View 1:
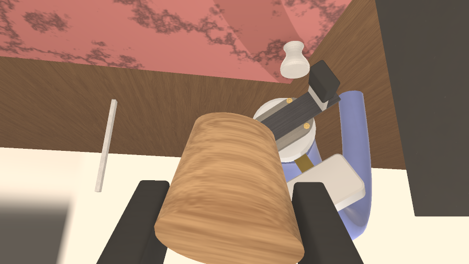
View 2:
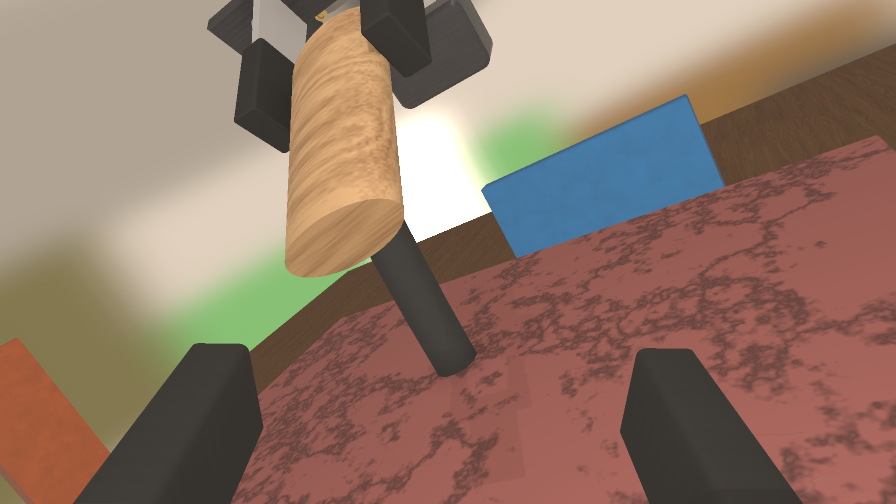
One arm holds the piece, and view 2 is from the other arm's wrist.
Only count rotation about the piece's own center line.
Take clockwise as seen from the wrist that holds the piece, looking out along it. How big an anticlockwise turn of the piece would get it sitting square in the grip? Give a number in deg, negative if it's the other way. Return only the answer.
+13
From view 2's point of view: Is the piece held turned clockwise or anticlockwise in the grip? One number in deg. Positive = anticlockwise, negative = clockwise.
+13
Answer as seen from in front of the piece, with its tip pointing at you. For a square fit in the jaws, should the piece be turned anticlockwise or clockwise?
clockwise
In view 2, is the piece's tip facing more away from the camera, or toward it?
toward
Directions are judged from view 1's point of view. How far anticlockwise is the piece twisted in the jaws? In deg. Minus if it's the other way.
-13
